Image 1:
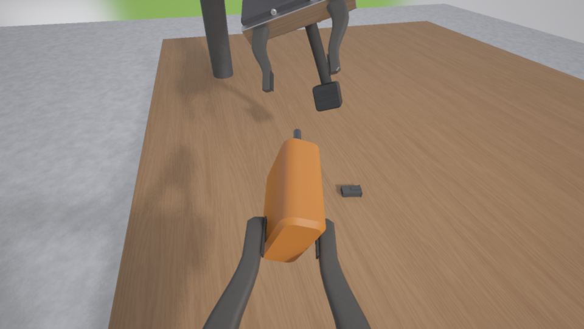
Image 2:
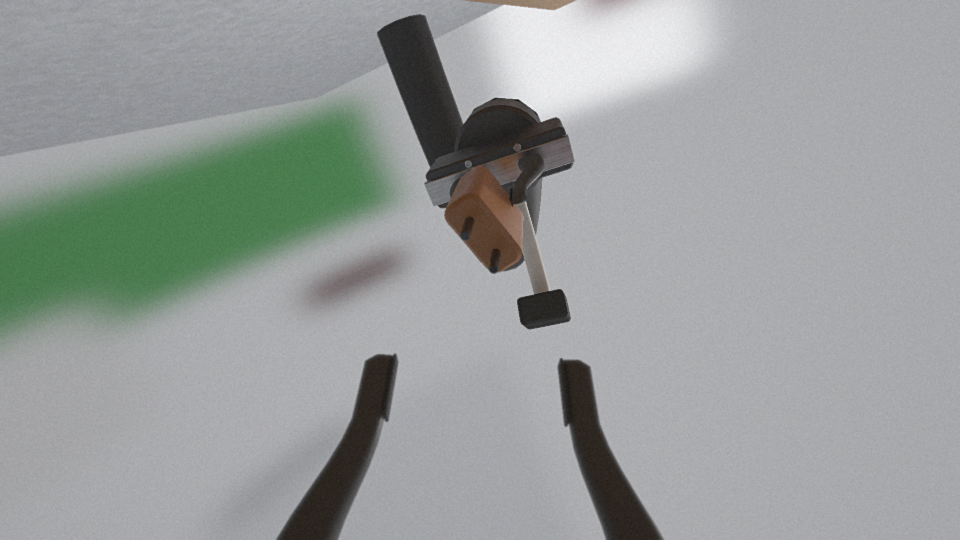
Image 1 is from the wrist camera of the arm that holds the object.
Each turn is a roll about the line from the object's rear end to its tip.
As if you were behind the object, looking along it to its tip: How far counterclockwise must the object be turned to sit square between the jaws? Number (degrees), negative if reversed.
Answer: +19

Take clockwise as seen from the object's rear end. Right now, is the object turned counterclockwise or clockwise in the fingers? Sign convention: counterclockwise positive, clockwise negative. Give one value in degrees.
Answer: -19
